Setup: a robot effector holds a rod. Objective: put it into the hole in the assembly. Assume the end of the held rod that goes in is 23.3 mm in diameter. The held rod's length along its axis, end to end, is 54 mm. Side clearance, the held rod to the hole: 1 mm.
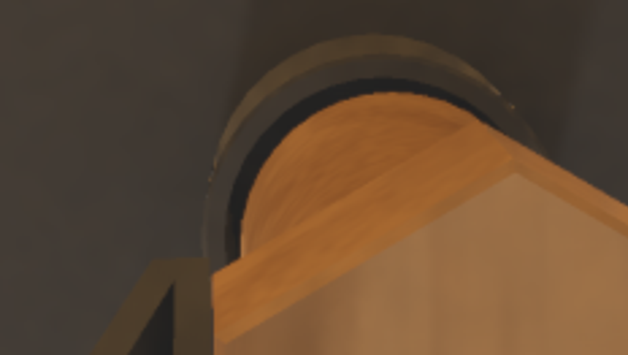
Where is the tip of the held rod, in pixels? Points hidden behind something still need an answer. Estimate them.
(391, 241)

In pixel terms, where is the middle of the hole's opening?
(385, 240)

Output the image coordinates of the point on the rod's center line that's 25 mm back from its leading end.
(435, 336)

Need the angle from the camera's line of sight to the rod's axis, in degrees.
15°

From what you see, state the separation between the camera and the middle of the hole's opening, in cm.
14.7 cm

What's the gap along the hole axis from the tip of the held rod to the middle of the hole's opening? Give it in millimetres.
Can't tell exactly from nearly end-on: roughly 0 to 11 mm. A look from the side would settle it.

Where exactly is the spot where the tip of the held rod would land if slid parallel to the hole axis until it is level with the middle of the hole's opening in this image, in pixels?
(389, 234)
